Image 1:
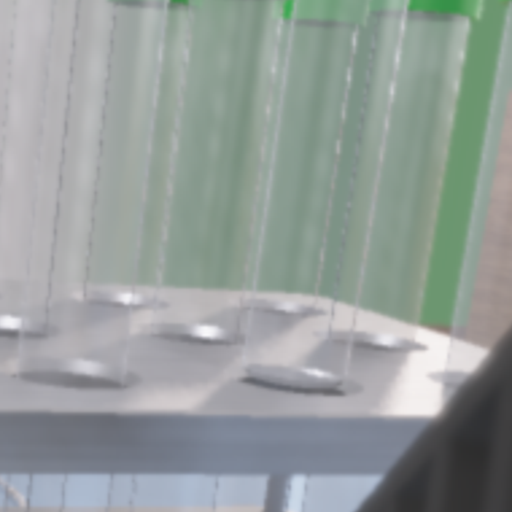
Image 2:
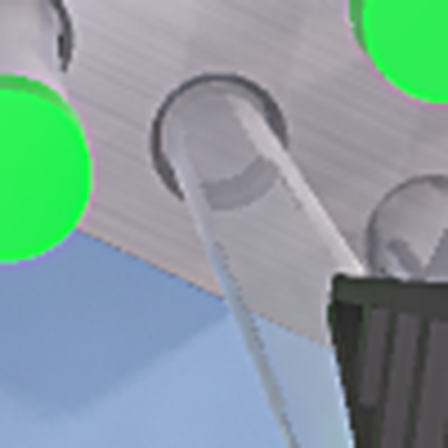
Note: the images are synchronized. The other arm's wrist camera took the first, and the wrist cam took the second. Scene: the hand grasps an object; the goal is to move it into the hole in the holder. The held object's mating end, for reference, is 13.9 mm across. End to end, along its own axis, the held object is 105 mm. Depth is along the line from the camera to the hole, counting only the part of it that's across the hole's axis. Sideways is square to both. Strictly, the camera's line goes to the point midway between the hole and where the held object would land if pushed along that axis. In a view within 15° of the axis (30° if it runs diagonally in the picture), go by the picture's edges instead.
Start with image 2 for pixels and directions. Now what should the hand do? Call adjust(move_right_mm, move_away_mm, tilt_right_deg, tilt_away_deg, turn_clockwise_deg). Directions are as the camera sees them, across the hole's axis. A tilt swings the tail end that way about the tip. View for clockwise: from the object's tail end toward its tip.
adjust(0.2, 0.1, -1, 0, 0)
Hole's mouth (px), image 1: (293, 379)
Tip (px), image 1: (292, 377)
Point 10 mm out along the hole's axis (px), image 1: (303, 306)
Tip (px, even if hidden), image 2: (217, 142)
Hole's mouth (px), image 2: (219, 142)
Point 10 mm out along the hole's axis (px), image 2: (230, 164)
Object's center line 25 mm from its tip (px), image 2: (250, 204)
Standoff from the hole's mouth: 0.000 m
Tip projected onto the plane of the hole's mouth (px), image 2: (217, 142)
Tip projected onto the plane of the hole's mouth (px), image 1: (292, 379)
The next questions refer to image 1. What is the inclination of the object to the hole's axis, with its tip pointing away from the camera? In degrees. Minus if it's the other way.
-0.5
